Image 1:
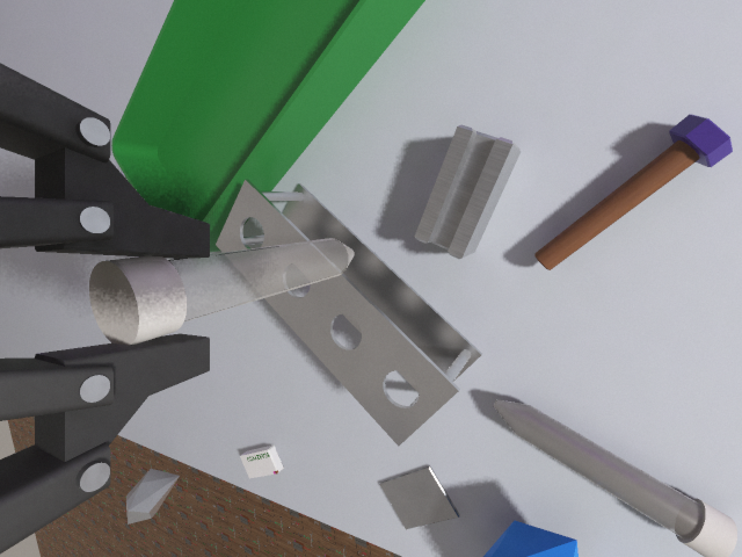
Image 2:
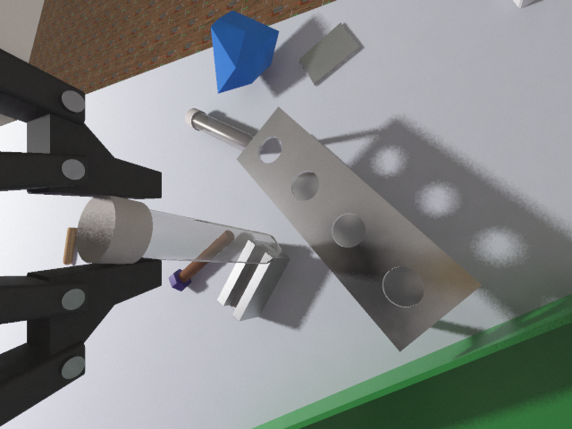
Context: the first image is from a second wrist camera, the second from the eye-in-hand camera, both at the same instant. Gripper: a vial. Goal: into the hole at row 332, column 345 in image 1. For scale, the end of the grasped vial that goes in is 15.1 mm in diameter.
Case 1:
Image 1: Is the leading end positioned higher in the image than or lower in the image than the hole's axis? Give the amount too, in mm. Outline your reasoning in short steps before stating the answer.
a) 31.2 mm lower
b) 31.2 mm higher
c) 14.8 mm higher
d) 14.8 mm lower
Leading end at (350, 253), hole at (345, 332)
Gap along the axis ≈ 5.2 mm
Pushed straight in, it lands at (356, 252)
Its miss has a component of 70.3 px up in the image
Scale that way ≈ 2.25 px/mm
Offset = 70.3 / 2.25 = 31.2 mm
So: b
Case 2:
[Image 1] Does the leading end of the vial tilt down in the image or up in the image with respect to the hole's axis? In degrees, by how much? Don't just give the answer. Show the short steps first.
Leading end at (350, 253)
50 mm back along its center line: (263, 272)
If it were straight, that would be at (263, 272)
The difference has a component of 0.0 px up in the image
At about 3.31 px/mm, that's 0.0 / 3.31 = 0.0 mm
Its tail end leans asin(0.0 / 50) = 0° that way
So: 0 deg
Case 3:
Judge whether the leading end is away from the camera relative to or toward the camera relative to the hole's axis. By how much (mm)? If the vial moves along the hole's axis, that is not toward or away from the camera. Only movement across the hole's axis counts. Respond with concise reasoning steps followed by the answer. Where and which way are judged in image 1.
Image 1: leading end at (350, 253), hole at (345, 332)
Image 2: leading end at (278, 250), hole at (304, 185)
Let g be the gap along the axis, d the offset away from image 1's camera, and s the offset downward in image 1
s ≈ -31.2 mm
In image 1 it looks -17.2 mm out along the axis: 0.61 g + 0.78 d + 0.12 s = -17.2
In image 2 it looks -5.6 mm out along the axis: 0.51 g - 0.57 d + 0.65 s = -5.6
Solving: g = 5.1 mm, d = -21.2 mm
So: toward, 21.2 mm
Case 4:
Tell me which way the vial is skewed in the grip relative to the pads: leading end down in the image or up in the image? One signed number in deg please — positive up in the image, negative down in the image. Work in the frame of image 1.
10
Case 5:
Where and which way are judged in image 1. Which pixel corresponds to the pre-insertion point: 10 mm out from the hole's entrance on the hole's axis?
(333, 339)
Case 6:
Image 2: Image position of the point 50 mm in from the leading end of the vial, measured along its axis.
(211, 242)
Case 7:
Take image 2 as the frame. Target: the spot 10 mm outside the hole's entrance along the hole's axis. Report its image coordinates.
(296, 180)
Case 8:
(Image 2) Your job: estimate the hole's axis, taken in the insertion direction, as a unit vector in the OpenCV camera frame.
[0.49, 0.17, 0.85]
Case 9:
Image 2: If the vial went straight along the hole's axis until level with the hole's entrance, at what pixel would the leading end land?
(283, 251)
